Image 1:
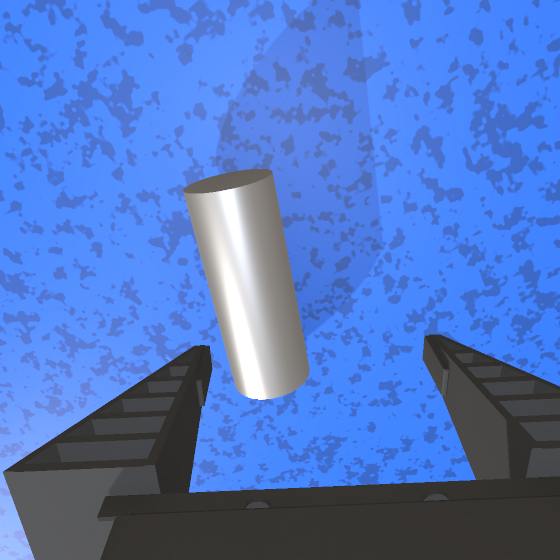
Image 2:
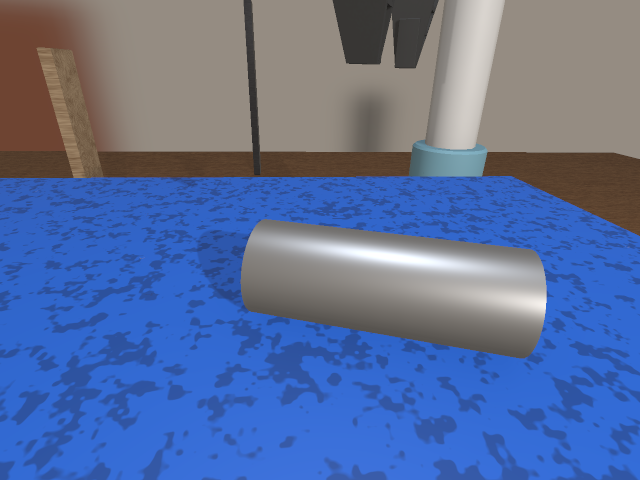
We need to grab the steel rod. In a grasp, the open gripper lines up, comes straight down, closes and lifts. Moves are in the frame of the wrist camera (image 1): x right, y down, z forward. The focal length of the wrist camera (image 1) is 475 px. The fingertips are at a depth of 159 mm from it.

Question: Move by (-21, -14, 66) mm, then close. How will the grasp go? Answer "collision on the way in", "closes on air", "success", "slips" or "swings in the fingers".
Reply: slips

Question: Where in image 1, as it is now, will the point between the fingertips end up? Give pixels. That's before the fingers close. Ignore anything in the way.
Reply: (261, 301)
